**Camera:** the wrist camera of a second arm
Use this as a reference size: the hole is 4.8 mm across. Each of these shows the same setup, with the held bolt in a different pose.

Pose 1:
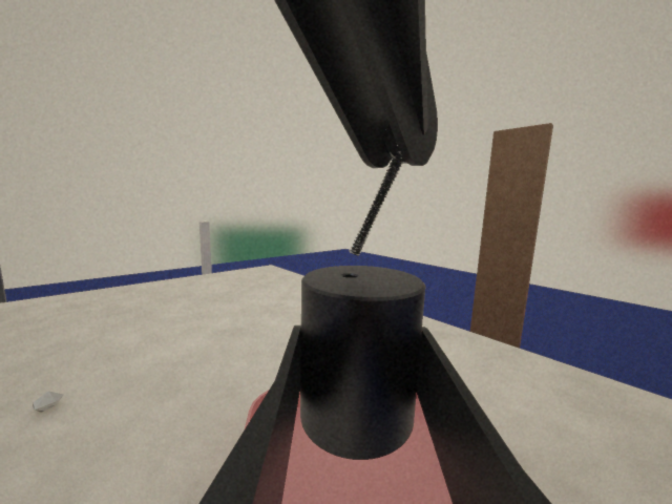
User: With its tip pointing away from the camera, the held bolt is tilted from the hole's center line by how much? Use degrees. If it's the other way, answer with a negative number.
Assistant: 1
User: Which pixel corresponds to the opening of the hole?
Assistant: (349, 275)

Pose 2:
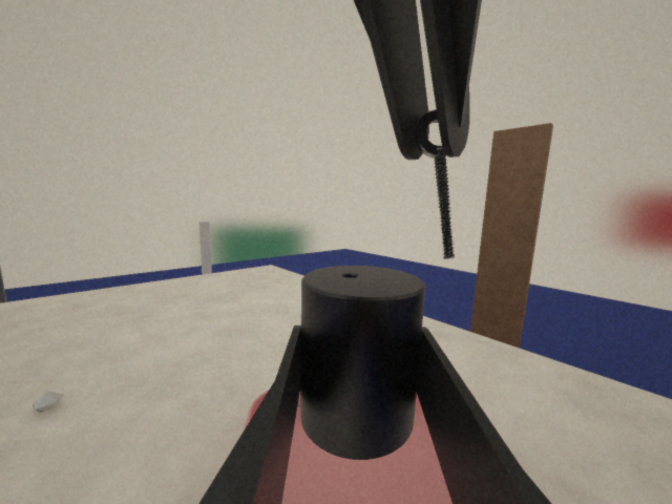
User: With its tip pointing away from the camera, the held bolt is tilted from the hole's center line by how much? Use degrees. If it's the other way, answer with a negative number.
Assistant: -5
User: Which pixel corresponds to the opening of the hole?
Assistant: (349, 275)

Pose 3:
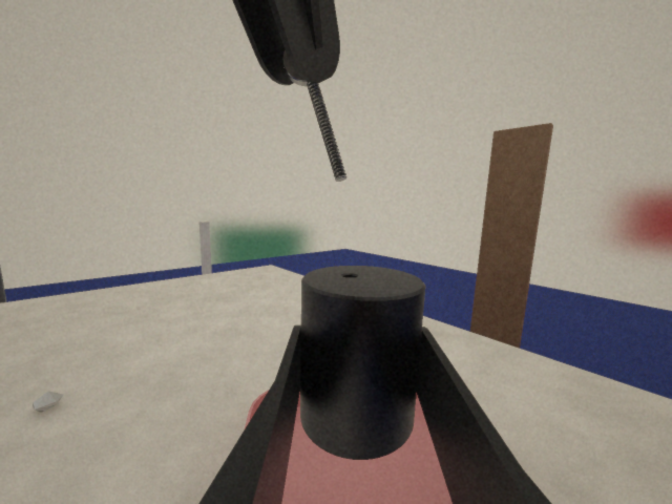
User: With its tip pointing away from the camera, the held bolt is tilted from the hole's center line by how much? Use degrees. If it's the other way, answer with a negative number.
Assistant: -13
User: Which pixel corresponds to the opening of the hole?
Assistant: (349, 275)

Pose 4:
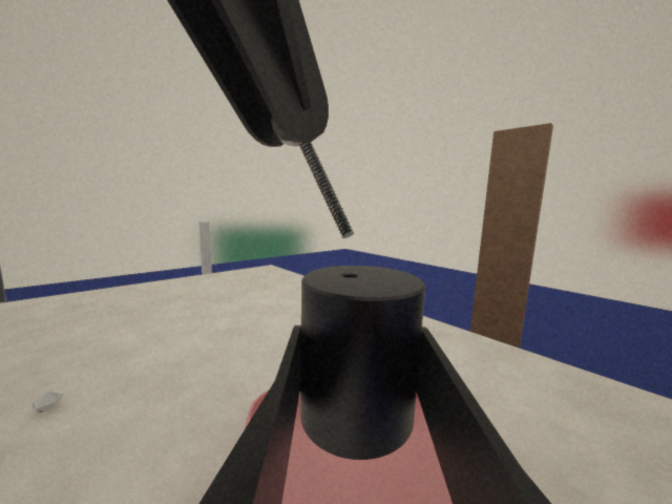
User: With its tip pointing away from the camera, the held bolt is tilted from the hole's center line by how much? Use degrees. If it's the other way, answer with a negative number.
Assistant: -19
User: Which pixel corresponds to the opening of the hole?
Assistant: (349, 275)

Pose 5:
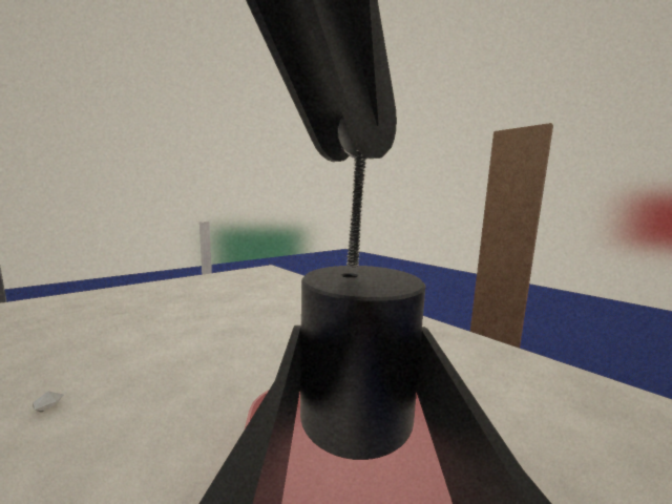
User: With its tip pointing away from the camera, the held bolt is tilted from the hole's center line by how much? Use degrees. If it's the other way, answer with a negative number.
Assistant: 1
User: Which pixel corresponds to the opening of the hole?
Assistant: (349, 275)

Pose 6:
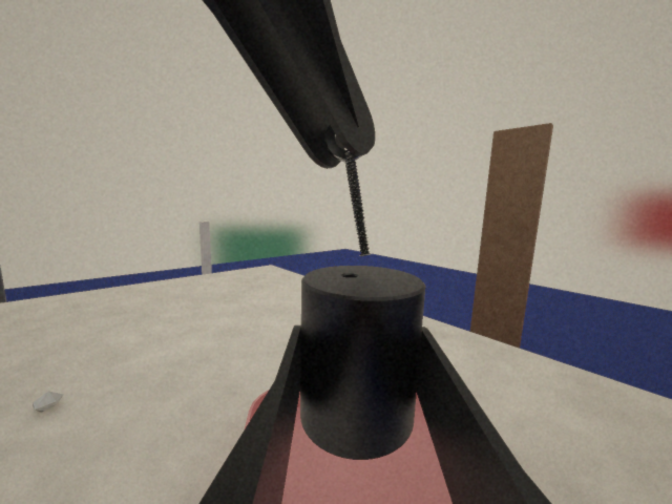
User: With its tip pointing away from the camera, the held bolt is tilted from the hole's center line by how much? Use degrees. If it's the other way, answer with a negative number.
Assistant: -9
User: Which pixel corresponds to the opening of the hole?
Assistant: (349, 275)

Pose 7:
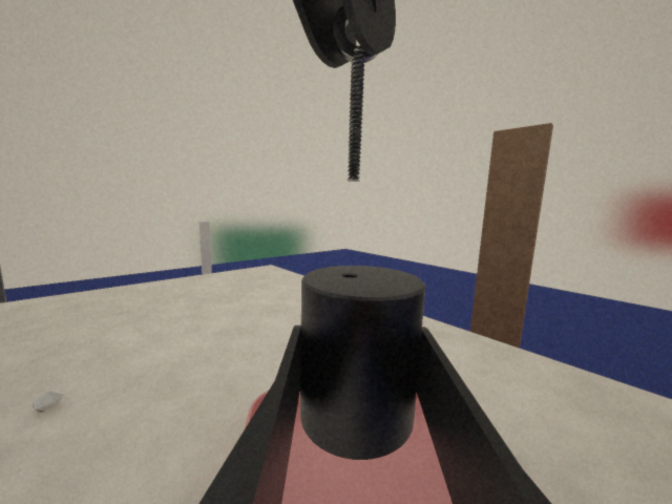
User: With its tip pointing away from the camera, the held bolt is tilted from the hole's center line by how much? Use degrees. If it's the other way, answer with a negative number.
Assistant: 0
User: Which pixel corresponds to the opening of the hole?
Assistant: (349, 275)

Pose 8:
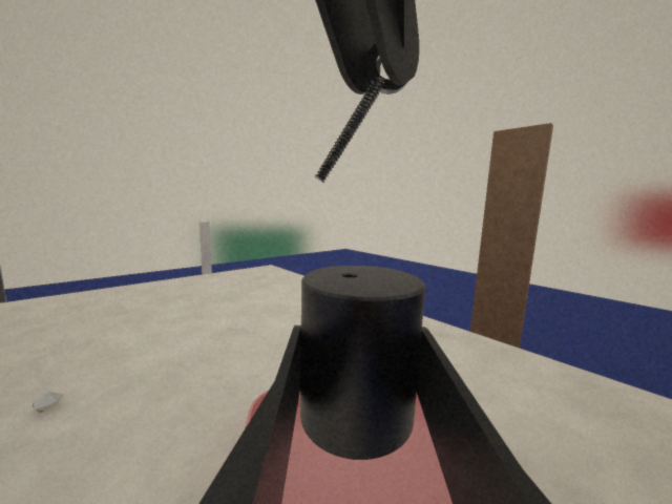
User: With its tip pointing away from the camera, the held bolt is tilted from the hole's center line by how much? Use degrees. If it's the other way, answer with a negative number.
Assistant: -2
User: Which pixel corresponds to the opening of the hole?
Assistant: (349, 275)
